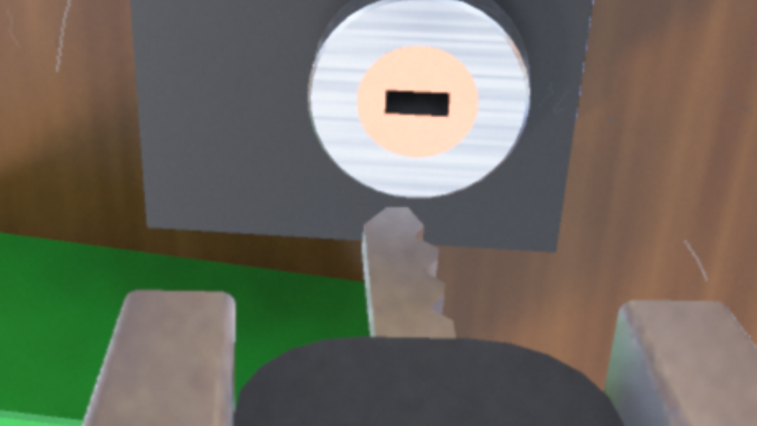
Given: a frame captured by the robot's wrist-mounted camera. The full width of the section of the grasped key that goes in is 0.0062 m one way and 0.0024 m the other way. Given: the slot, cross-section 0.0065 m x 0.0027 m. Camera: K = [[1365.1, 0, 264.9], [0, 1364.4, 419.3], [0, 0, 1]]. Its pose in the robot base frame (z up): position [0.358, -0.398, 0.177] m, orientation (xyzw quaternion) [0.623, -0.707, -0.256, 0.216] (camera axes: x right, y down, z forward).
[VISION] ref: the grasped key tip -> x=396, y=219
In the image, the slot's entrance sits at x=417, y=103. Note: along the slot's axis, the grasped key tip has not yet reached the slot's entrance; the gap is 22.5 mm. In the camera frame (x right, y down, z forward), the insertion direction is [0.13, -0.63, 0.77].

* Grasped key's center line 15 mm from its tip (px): x=409, y=317
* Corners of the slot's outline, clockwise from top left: x=385, y=89, x=450, y=92, x=448, y=117, x=384, y=113
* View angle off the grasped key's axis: 31.7 degrees
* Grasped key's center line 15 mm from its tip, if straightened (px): x=384, y=315
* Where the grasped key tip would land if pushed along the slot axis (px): x=409, y=105

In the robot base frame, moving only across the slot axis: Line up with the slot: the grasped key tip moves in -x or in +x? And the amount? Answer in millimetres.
0.2 mm +x

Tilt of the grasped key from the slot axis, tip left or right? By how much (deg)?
7.6 degrees left

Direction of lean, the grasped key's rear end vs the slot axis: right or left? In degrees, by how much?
7.6 degrees right

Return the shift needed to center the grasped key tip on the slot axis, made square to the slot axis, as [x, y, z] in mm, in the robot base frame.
[0.2, -0.7, 0.1]

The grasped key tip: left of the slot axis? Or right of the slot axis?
Left

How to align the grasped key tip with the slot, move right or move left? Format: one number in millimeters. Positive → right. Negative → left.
0.7

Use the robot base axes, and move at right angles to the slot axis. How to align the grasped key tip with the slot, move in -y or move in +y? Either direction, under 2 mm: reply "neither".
neither

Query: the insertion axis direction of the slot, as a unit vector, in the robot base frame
[-0.01, -0.12, -0.99]
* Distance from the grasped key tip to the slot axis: 0.8 mm
